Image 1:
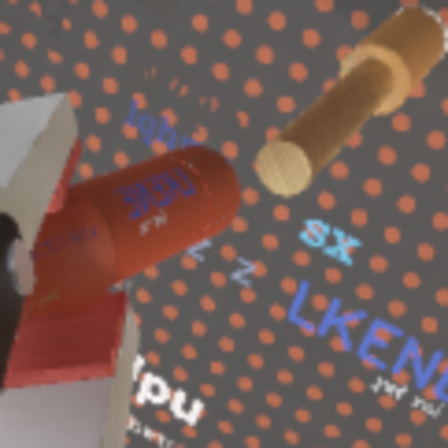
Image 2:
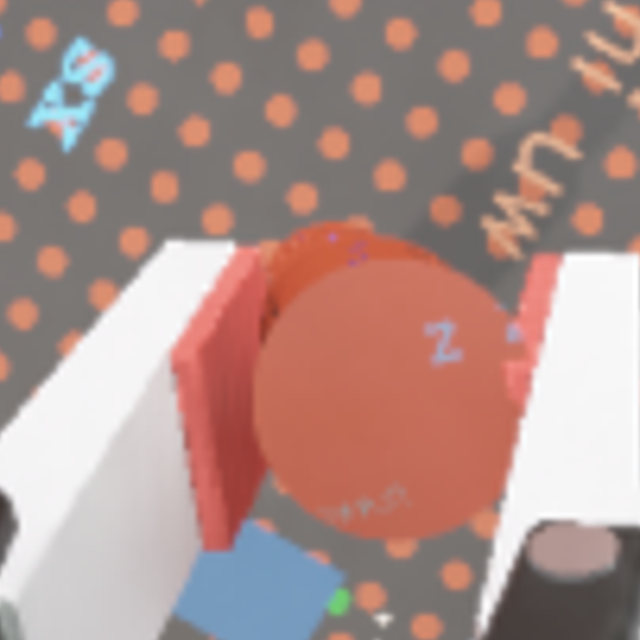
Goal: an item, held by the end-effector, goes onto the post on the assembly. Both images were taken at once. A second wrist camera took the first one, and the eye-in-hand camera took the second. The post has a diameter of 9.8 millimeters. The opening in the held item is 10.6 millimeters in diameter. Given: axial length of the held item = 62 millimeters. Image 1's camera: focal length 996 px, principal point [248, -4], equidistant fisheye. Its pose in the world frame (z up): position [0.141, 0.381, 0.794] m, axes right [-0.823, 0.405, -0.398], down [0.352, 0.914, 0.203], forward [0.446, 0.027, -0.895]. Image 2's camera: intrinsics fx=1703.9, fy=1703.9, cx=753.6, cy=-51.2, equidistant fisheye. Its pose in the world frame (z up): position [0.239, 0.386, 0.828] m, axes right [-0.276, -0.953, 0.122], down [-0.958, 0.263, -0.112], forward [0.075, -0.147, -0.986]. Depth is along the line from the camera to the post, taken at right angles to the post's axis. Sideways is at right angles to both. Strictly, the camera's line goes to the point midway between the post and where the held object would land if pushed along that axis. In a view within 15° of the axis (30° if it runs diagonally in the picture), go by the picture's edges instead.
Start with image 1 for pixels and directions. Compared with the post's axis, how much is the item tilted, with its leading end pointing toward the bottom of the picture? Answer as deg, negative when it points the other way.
+8
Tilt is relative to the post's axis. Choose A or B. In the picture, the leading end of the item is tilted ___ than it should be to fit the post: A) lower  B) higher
A
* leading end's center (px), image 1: [199, 190]
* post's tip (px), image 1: [283, 168]
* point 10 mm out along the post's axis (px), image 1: [260, 190]
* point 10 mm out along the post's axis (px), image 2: [332, 398]
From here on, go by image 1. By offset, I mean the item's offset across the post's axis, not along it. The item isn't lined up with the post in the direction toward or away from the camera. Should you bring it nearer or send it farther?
Nearer
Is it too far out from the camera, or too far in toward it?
Too far out from the camera, 7.8 mm.
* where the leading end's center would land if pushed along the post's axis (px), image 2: [348, 288]
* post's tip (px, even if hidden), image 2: [344, 384]
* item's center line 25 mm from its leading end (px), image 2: [353, 329]
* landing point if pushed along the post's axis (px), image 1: [228, 165]
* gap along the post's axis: 11.4 mm
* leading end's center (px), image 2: [335, 298]
